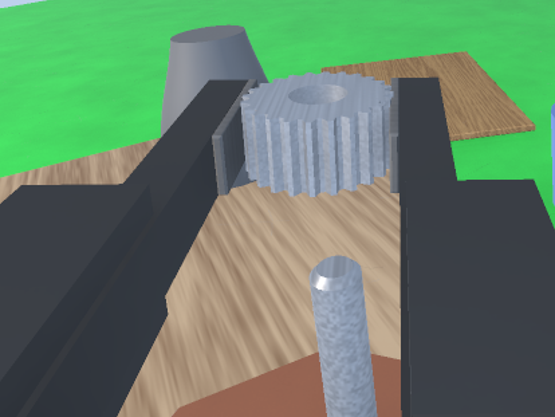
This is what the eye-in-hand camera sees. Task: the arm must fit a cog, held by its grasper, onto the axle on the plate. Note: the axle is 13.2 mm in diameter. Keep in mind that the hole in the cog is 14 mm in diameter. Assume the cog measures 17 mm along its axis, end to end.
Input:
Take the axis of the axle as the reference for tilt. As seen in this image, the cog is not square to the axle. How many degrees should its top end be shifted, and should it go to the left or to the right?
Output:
4 degrees, to the left
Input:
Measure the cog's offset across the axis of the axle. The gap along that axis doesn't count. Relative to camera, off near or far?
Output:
Far
